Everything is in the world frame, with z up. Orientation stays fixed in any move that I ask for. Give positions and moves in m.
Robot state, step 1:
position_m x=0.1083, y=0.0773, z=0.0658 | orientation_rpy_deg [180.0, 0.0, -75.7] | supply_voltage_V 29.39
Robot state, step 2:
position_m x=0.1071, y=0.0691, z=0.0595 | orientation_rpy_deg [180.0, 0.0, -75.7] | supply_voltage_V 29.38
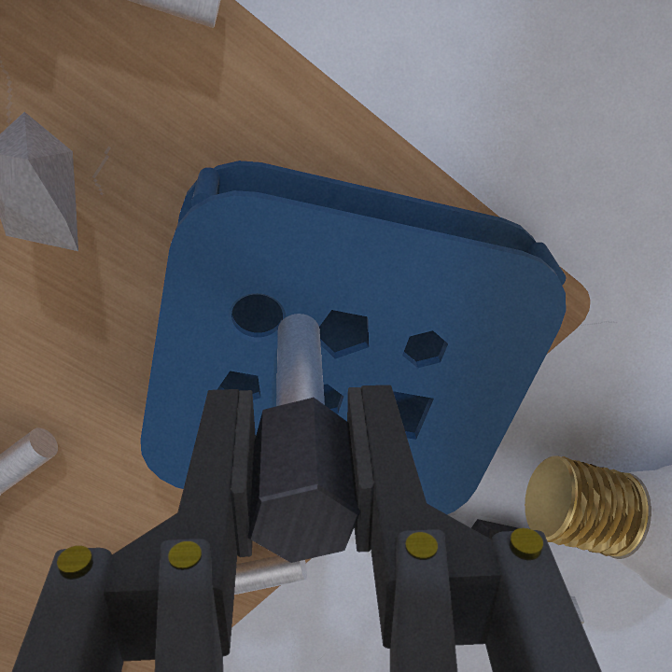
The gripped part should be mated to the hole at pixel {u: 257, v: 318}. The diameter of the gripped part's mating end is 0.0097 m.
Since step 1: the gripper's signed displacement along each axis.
x=-0.0012, y=-0.0082, z=-0.0063
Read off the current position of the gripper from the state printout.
x=0.1071, y=0.0691, z=0.0595
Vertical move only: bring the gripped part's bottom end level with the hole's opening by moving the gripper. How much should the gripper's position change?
x=0.0000, y=0.0000, z=-0.0072
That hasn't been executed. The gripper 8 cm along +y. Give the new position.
x=0.1071, y=0.1491, z=0.0595
